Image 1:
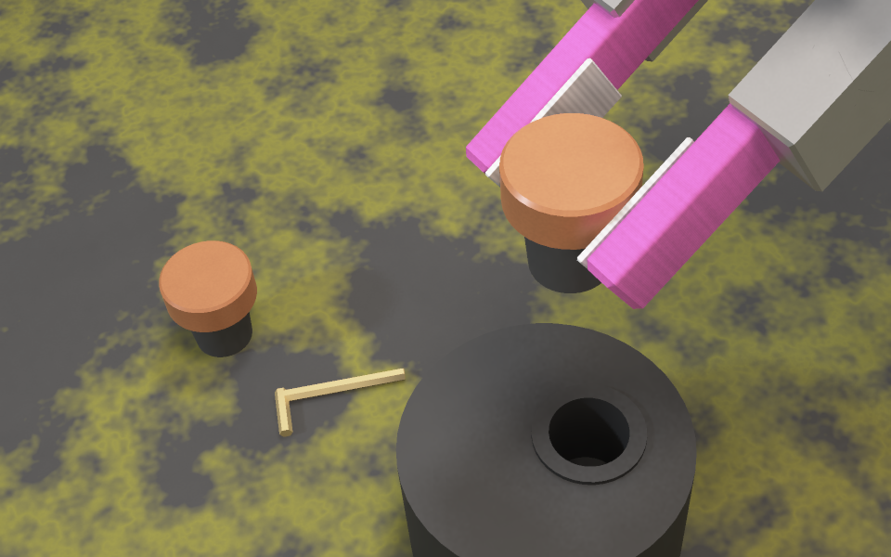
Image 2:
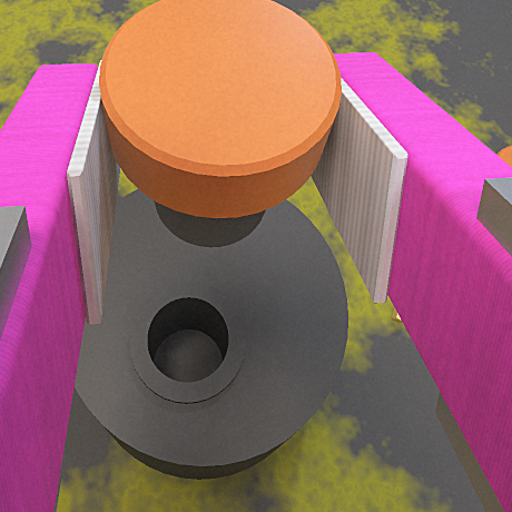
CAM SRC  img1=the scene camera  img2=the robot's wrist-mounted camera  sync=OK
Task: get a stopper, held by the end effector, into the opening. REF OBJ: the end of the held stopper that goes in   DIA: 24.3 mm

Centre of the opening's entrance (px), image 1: [589, 431]
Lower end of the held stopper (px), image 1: [570, 260]
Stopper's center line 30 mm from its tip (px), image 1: [570, 180]
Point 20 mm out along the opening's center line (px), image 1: [590, 395]
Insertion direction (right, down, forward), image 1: [0.06, 0.62, 0.78]
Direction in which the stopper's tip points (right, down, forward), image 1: [0.07, 0.63, 0.78]
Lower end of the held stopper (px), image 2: [210, 194]
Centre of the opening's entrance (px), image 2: [188, 338]
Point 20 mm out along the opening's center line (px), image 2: [188, 318]
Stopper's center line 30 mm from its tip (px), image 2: [218, 97]
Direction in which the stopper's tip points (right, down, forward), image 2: [-0.04, 0.59, 0.80]
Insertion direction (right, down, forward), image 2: [-0.04, 0.59, 0.81]
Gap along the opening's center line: 8.16 cm
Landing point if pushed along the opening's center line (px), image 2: [202, 319]
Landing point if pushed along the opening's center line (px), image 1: [566, 430]
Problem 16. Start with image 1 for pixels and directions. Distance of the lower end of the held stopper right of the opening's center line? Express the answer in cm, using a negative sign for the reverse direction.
-0.70
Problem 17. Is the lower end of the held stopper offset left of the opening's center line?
Yes
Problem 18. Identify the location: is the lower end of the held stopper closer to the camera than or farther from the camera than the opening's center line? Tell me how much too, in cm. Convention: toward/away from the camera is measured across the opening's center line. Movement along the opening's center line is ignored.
Farther, 0.02 cm
